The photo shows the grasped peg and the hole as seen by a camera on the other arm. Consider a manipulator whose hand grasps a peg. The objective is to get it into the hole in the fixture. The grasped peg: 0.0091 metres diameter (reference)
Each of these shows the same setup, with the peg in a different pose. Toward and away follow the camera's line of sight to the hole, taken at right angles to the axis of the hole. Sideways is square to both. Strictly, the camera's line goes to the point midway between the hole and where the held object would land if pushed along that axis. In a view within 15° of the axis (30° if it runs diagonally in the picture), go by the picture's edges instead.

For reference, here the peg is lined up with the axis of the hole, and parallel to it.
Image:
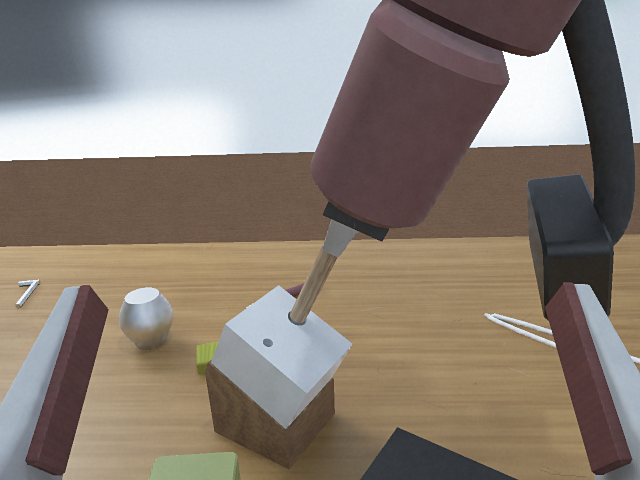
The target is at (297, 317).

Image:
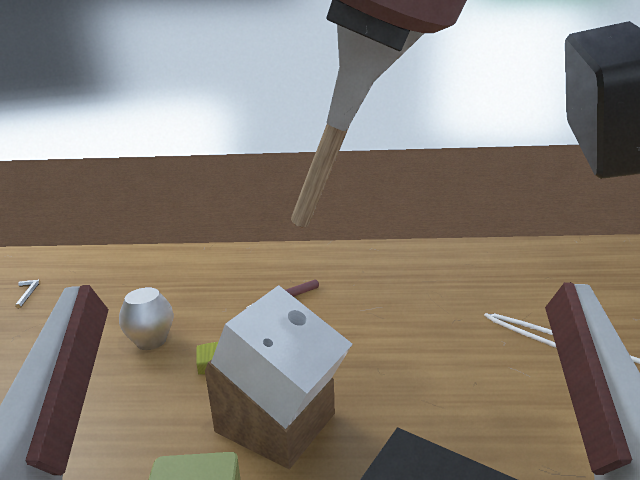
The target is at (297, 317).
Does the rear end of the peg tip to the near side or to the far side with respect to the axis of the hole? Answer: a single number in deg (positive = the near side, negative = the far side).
0
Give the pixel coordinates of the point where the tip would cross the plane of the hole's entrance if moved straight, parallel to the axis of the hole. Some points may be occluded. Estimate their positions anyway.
(265, 303)
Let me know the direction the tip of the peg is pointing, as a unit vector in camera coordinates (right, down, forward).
[-0.33, 0.75, 0.58]
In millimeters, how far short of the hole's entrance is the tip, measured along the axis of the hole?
57.3 mm

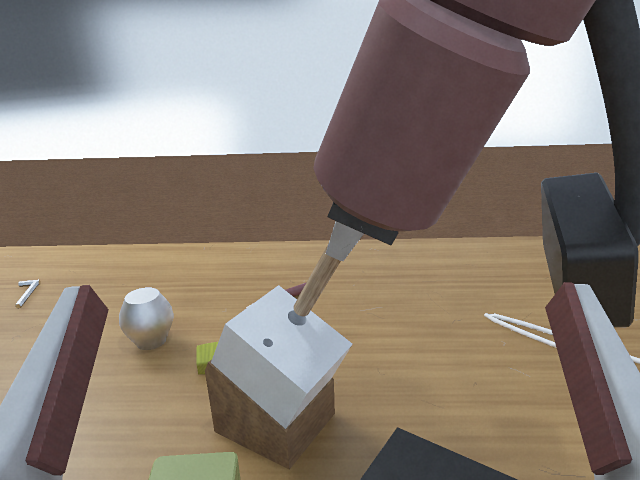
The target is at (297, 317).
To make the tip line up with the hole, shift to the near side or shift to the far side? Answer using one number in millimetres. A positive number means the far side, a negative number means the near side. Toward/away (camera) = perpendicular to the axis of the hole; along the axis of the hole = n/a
0.7
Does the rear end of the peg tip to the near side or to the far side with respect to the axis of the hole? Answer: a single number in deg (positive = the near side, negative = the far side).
9
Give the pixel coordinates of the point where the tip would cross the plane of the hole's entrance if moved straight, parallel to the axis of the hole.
(296, 318)
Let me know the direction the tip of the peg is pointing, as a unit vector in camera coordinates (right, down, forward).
[-0.34, 0.63, 0.70]
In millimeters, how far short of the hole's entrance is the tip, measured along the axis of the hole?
7.0 mm

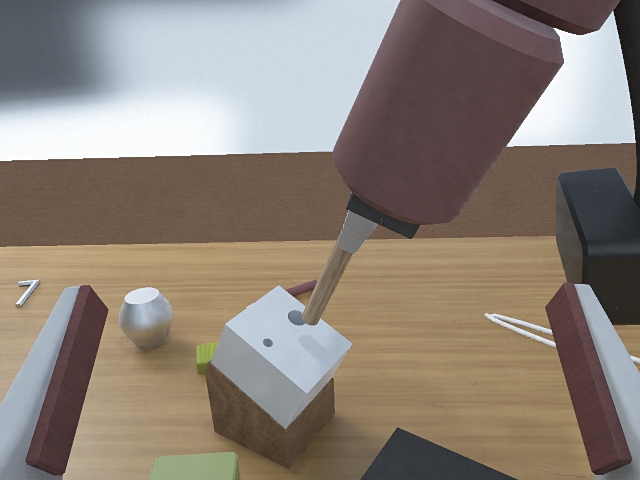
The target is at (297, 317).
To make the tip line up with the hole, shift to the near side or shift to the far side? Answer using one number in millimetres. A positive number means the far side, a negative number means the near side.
10.9
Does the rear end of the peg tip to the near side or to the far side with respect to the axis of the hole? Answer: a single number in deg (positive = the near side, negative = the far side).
0
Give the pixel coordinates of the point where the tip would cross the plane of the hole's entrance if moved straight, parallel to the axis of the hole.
(300, 336)
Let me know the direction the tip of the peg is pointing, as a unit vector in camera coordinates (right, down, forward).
[-0.33, 0.75, 0.57]
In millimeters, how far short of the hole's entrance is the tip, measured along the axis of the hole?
13.2 mm

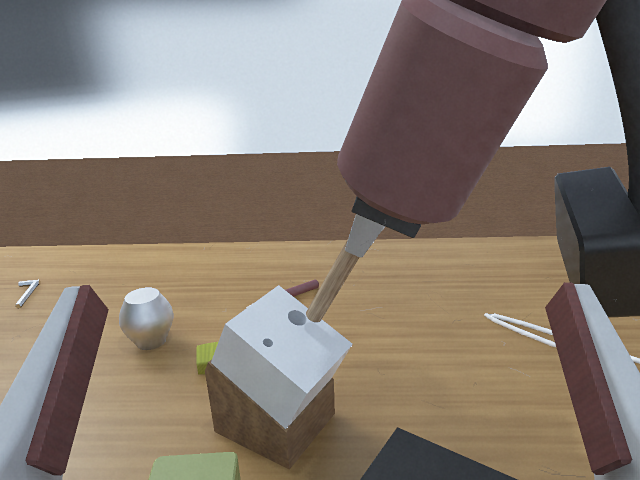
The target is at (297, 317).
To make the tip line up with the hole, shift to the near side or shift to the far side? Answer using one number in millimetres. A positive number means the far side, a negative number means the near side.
1.4
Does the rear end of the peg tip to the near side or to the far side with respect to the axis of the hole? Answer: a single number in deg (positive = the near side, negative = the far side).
1
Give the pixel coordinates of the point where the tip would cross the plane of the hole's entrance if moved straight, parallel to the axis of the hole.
(308, 325)
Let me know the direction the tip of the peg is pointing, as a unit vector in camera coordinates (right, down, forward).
[-0.38, 0.71, 0.59]
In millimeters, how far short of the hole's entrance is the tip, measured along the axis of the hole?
7.3 mm

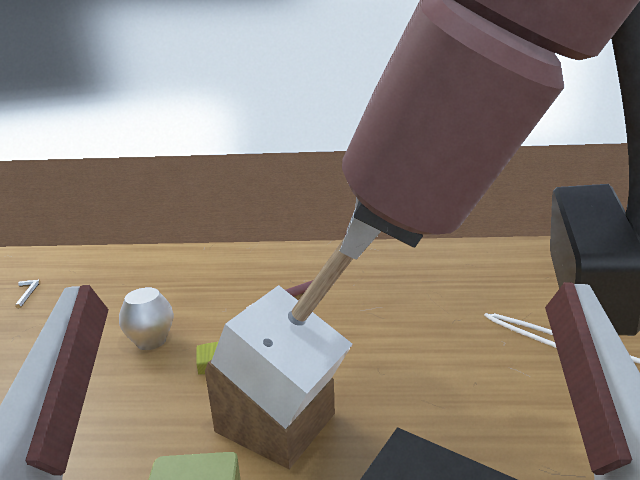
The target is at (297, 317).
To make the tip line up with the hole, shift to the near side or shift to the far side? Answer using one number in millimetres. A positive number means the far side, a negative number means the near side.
6.0
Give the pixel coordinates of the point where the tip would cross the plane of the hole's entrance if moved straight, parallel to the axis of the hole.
(293, 325)
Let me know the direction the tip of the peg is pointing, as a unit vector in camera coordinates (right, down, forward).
[-0.47, 0.68, 0.57]
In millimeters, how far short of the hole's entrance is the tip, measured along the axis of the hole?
7.9 mm

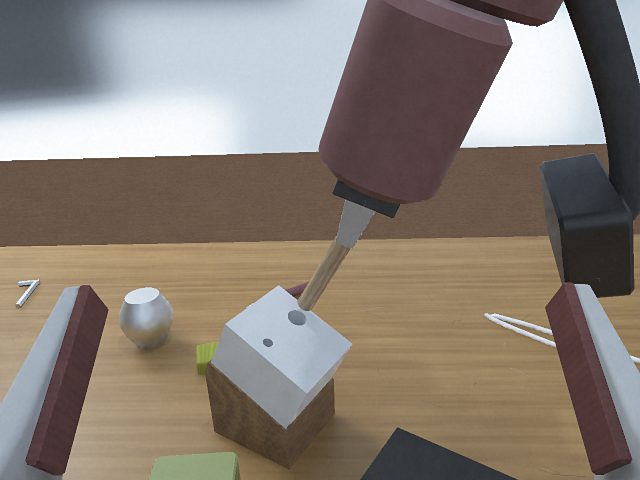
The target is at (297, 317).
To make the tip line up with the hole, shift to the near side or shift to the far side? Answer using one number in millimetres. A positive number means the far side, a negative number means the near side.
-4.9
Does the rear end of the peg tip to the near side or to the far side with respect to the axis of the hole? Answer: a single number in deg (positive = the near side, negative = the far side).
2
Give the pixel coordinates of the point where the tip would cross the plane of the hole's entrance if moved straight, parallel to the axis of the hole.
(300, 312)
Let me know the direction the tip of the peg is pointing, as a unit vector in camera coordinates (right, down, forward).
[-0.39, 0.69, 0.61]
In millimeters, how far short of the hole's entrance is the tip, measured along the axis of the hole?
5.7 mm

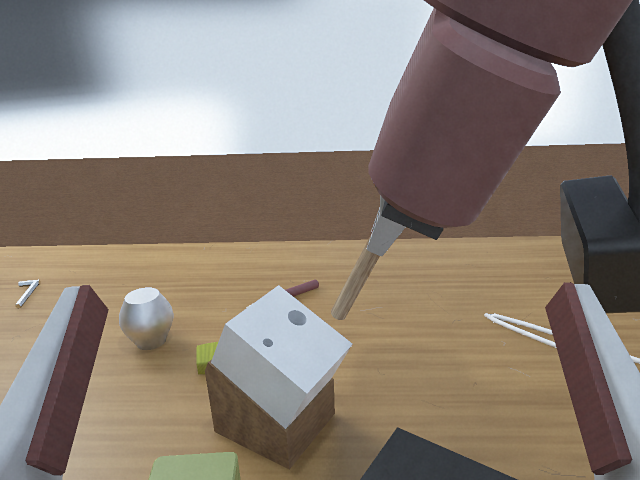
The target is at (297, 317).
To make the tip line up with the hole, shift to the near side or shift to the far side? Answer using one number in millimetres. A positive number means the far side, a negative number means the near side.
-16.8
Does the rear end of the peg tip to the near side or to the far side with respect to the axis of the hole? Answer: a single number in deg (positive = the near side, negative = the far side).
0
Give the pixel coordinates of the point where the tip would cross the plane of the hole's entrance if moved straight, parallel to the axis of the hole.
(337, 315)
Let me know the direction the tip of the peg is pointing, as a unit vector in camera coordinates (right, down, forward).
[-0.34, 0.74, 0.58]
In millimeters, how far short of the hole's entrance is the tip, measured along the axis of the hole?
0.2 mm
